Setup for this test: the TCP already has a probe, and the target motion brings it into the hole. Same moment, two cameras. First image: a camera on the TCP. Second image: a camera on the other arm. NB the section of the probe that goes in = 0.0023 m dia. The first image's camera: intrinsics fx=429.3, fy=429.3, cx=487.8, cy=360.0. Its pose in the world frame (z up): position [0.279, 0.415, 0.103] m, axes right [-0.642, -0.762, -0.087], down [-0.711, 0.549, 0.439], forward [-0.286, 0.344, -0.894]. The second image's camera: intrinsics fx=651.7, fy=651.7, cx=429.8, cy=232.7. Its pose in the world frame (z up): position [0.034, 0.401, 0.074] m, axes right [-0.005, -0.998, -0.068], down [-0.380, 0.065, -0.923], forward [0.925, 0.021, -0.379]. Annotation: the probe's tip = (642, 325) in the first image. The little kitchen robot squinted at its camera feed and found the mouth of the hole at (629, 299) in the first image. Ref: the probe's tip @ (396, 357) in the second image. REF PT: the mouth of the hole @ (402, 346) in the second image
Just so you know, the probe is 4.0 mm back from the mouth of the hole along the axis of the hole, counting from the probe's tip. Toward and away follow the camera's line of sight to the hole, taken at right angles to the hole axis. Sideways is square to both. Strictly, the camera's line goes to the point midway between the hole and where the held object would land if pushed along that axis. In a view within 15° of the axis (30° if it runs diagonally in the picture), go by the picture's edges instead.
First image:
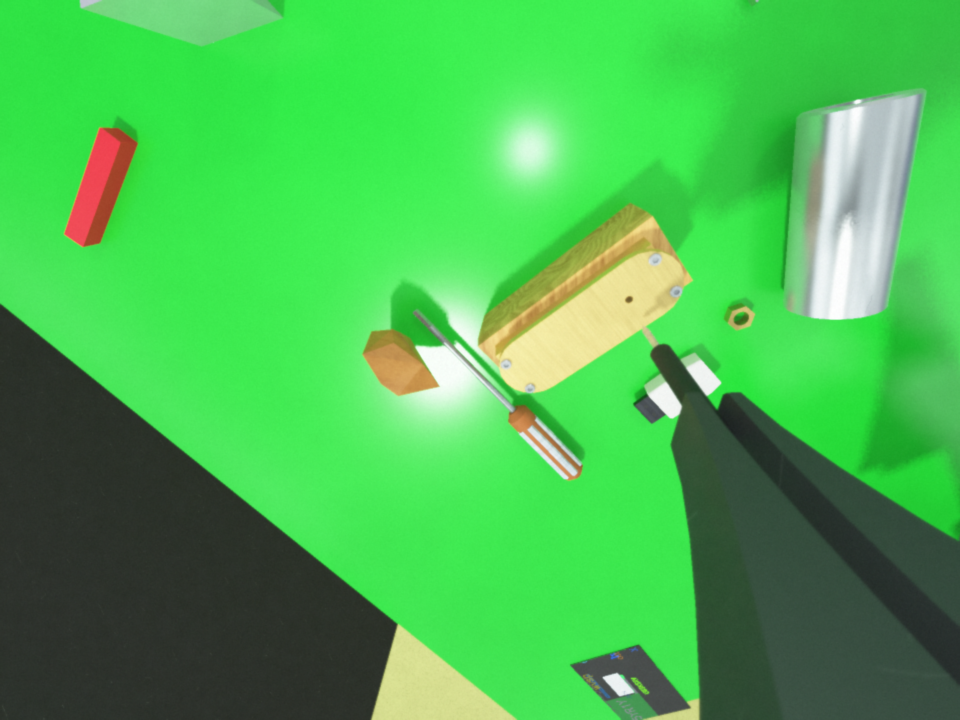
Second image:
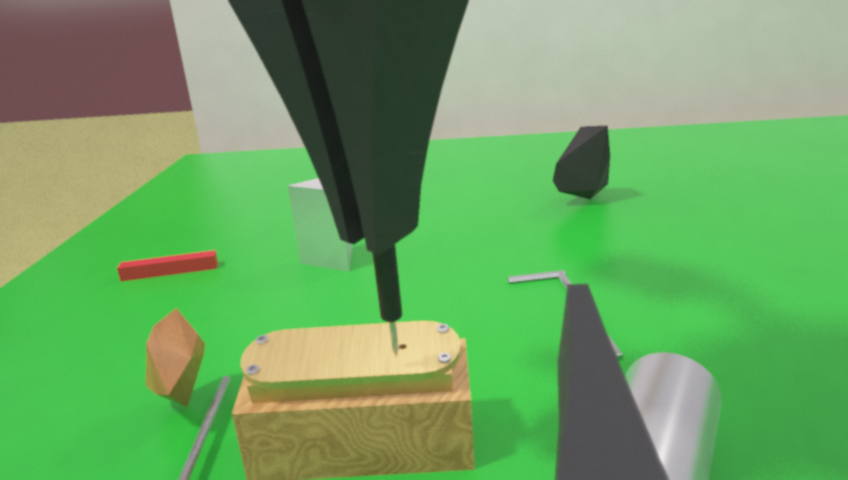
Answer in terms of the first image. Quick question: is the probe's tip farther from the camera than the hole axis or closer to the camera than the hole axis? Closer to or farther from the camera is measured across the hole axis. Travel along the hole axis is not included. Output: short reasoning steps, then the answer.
The first image: leading end at (642, 325), hole at (629, 299)
The second image: leading end at (396, 357), hole at (402, 346)
Let g be the gap along the axis, d the offset away from the first image's camera, and s the offset to the right in the first image
s ≈ -1.2 mm
In the first image it looks 10.1 mm out along the axis: 0.51 g + 0.86 d + 0.01 s = 10.1
In the second image it looks -3.0 mm out along the axis: 0.76 g - 0.65 d - 0.09 s = -3.0
Solving: g = 4.0 mm, d = 9.4 mm
So: Farther
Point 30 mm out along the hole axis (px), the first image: (659, 344)
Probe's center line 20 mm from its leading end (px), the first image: (664, 357)
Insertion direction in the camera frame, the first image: [-0.01, -0.54, 0.84]
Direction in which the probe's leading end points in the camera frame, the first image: [-0.04, -0.55, 0.83]
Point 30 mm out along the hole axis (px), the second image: (394, 272)
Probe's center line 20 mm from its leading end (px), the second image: (390, 308)
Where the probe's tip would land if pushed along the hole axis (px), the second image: (397, 366)
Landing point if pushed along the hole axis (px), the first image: (638, 320)
